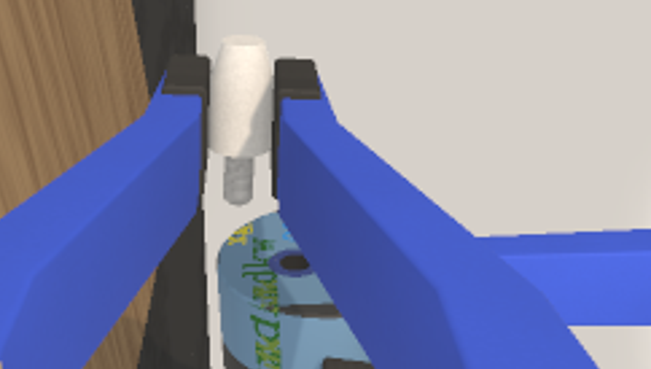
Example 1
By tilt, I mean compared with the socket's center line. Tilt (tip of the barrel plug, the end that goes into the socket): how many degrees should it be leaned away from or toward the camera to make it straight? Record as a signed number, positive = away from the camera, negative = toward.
3°
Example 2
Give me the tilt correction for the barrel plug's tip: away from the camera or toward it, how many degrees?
Away from the camera, 3°
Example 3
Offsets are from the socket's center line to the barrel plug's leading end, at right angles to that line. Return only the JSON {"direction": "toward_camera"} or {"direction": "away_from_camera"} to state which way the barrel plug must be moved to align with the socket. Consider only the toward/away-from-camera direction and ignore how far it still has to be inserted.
{"direction": "toward_camera"}
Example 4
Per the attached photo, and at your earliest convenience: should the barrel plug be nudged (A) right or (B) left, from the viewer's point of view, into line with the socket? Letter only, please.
A
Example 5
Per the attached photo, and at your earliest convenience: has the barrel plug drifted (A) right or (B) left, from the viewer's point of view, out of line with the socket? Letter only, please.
B
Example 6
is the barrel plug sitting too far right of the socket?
no
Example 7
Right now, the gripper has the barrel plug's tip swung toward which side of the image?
Left
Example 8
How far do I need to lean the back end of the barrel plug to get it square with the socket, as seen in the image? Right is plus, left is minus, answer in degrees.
-5°
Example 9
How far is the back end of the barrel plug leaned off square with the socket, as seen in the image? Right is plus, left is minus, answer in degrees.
5°
